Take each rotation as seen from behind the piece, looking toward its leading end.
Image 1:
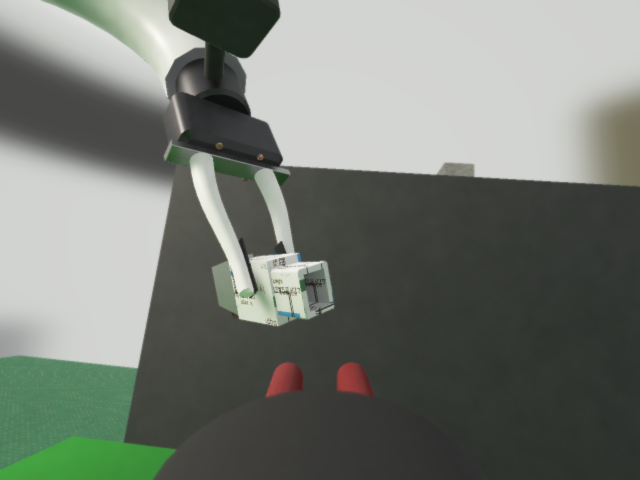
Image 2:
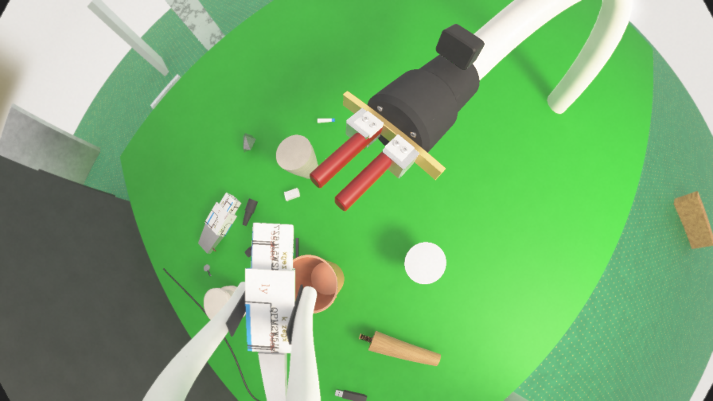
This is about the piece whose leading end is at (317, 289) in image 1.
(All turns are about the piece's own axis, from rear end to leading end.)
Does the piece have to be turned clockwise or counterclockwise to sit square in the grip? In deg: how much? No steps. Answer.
counterclockwise, 13 deg

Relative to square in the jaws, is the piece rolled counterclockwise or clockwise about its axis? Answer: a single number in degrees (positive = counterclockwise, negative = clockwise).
-13
